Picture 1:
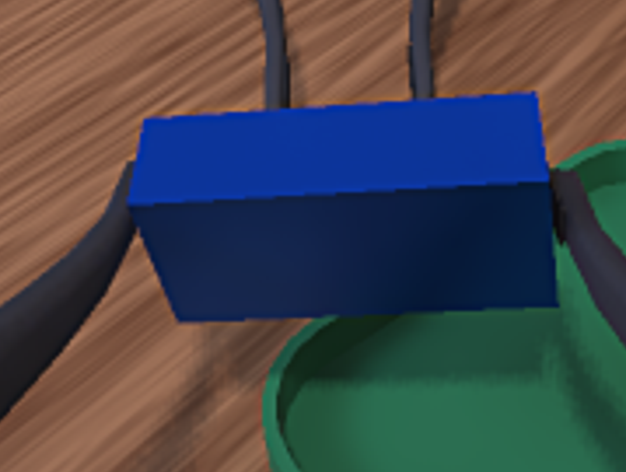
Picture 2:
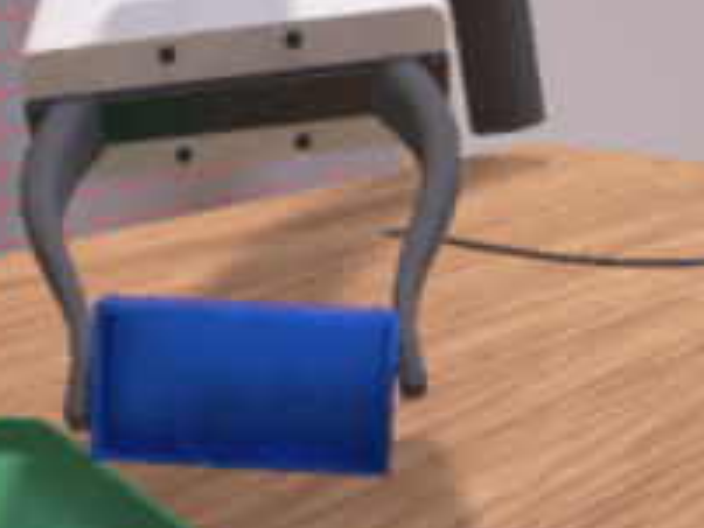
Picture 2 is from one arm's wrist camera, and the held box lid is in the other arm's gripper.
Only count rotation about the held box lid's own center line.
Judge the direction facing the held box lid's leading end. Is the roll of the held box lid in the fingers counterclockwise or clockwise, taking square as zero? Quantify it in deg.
9° clockwise
